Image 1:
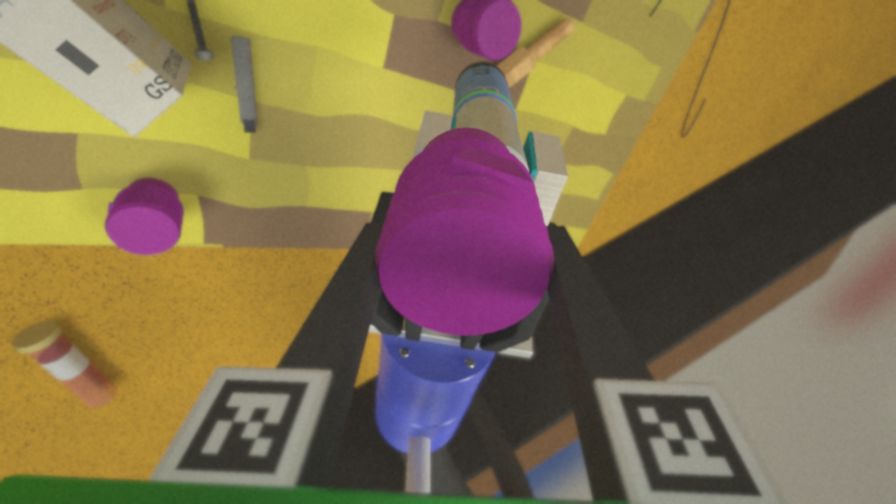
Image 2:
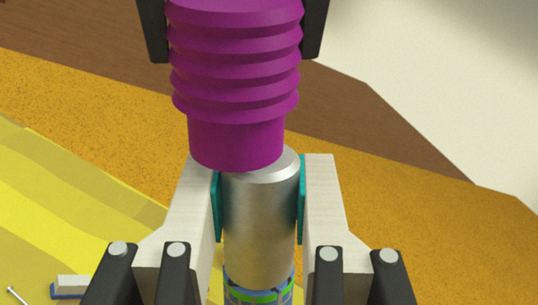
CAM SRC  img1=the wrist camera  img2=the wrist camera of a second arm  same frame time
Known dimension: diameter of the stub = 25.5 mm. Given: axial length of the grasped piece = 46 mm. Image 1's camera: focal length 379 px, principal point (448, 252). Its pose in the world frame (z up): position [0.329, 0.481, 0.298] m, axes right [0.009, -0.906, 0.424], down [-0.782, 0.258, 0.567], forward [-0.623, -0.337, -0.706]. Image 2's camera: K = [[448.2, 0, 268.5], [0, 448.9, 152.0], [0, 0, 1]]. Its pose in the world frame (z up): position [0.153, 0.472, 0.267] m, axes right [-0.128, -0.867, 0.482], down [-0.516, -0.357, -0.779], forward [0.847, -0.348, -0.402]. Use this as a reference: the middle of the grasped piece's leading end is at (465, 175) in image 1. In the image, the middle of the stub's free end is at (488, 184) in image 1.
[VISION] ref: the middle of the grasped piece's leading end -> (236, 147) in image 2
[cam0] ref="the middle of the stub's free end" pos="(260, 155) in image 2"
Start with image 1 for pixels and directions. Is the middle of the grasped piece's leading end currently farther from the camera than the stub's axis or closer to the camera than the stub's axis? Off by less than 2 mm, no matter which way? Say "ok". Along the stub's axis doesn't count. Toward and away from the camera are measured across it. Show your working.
Image 1: leading end at (465, 175), stub at (488, 184)
Image 2: leading end at (236, 147), stub at (260, 155)
Let g be the gap along the axis, d the offset away from image 1's camera, and s the offset to the right in image 1
s ≈ -7.0 mm
In image 1 it looks -3.3 mm out along the axis: 0.48 g + 0.88 d + 0.05 s = -3.3
In image 2 it looks 2.3 mm out along the axis: 0.85 g - 0.51 d + 0.11 s = 2.3
Solving: g = 1.2 mm, d = -4.0 mm
Final answer: Closer
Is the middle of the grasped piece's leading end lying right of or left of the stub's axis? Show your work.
Leading end at (465, 175), stub at (488, 184)
Gap along the axis ≈ 1.2 mm
Pushed straight on, it lands at (465, 173)
Its miss has a component of 23.0 px left
Scale that way ≈ 3.27 px/mm
Offset = 23.0 / 3.27 = 7.0 mm
Final answer: Left
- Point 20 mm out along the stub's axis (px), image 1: (491, 220)
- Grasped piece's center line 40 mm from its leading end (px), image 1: (463, 260)
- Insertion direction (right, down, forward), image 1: [0.05, -0.62, 0.78]
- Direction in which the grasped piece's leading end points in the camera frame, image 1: [0.05, -0.62, 0.78]
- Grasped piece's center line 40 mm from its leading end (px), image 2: (234, 20)
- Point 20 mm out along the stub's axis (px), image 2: (261, 96)
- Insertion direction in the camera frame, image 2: [-0.02, 0.86, 0.52]
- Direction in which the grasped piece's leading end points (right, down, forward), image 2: [-0.02, 0.86, 0.52]
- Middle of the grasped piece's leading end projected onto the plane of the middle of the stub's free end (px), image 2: (236, 150)
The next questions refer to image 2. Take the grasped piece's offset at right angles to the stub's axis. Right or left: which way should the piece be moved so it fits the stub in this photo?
right
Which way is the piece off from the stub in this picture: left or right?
left
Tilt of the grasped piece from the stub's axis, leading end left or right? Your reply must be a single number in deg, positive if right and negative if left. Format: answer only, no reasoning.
0
